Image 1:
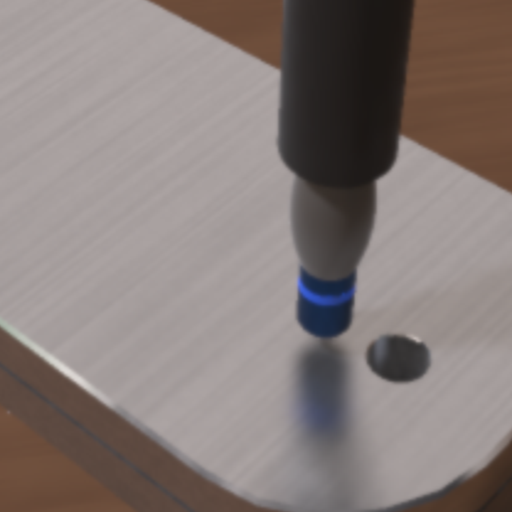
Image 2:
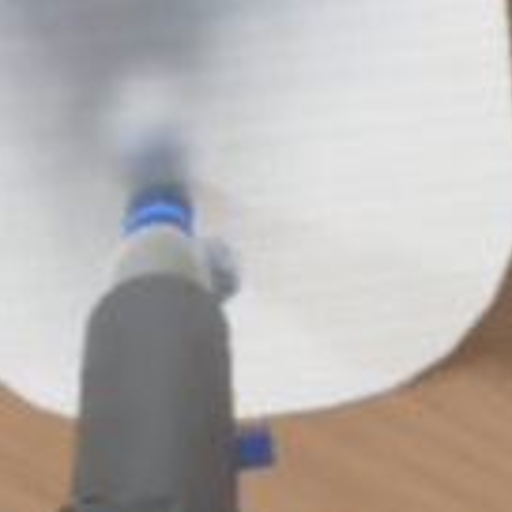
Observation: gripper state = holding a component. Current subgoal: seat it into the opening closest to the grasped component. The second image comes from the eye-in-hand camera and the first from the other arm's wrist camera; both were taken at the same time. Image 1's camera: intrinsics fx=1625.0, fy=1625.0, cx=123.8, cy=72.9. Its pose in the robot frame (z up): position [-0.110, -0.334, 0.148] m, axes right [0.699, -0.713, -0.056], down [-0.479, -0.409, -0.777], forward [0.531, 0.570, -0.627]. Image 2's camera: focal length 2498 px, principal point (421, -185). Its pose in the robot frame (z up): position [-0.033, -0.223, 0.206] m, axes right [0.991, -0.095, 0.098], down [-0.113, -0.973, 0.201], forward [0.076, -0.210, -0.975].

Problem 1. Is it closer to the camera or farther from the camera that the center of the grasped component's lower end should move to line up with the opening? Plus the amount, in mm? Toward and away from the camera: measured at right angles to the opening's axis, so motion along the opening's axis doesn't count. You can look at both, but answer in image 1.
1.3 mm closer

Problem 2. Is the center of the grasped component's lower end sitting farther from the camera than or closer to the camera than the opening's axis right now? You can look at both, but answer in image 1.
Farther

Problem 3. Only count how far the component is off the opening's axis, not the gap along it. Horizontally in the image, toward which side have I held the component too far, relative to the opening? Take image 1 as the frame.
The left.

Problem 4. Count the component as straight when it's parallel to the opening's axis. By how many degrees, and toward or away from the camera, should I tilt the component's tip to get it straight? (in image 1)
2 degrees, toward the camera.

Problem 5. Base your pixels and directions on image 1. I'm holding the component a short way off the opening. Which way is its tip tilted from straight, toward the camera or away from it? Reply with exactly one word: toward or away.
away

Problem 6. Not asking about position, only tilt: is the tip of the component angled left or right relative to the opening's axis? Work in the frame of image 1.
Left

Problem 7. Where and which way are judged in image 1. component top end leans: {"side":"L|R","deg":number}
{"side":"R","deg":2}
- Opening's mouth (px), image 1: (398, 357)
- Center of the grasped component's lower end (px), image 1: (324, 317)
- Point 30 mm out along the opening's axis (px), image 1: (420, 60)
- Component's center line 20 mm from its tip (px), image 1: (338, 132)
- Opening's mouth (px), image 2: (206, 273)
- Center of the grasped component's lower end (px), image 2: (159, 213)
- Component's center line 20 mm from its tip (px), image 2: (157, 351)
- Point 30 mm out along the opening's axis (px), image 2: (213, 481)
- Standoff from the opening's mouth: 2.6 mm
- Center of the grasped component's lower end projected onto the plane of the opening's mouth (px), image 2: (159, 199)
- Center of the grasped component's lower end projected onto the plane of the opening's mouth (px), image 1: (323, 339)

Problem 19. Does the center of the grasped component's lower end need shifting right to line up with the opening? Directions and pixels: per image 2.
Yes

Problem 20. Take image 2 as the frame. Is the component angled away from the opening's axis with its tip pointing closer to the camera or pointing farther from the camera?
Closer

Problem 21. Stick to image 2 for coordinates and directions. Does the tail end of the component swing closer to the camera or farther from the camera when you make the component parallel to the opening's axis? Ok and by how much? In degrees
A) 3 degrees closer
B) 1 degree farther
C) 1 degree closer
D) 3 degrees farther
A

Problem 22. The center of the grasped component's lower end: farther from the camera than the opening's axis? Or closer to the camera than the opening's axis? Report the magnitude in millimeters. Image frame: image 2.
5.3 mm closer

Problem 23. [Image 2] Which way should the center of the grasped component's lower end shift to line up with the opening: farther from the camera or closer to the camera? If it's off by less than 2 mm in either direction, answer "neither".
Farther
